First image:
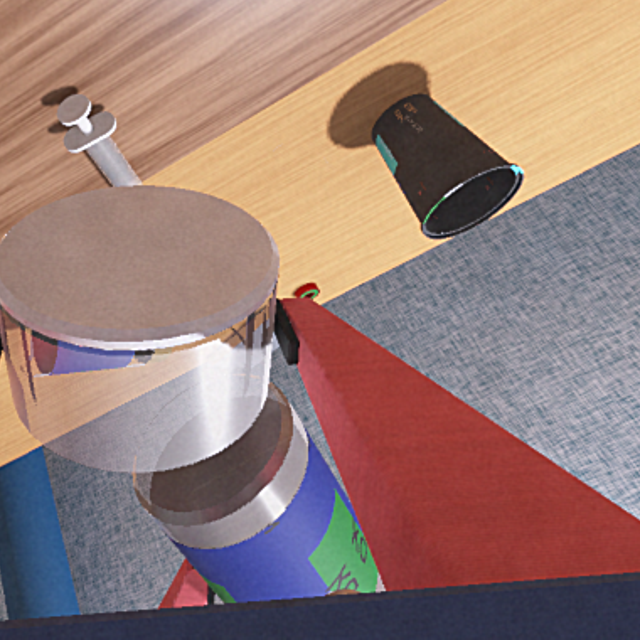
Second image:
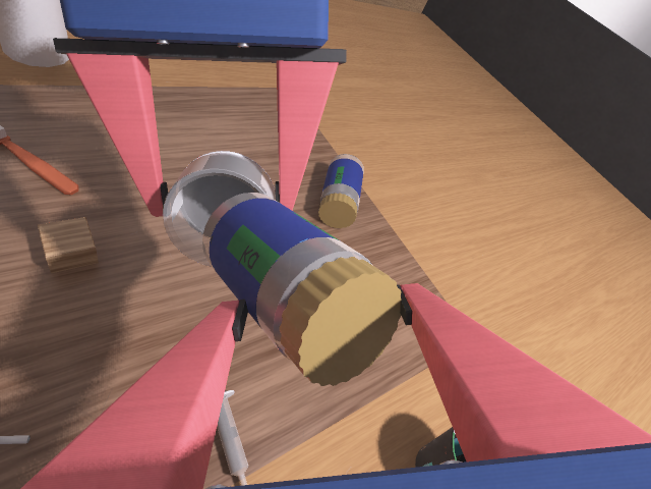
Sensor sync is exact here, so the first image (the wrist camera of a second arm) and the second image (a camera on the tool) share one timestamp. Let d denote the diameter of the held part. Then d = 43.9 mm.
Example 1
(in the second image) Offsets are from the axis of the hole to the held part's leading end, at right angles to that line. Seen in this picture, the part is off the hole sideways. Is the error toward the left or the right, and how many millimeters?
Toward the right, 13.9 mm
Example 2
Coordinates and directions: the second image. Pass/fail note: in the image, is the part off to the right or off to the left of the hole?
Off to the right
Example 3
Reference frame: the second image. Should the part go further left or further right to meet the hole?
left
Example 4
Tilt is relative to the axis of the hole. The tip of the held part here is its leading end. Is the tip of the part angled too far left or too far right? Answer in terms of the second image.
Too far left
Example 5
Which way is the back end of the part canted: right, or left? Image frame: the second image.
It's canted right.
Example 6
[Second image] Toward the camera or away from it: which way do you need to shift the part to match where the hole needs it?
Away
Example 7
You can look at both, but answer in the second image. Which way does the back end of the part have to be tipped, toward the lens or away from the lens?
Away from the lens
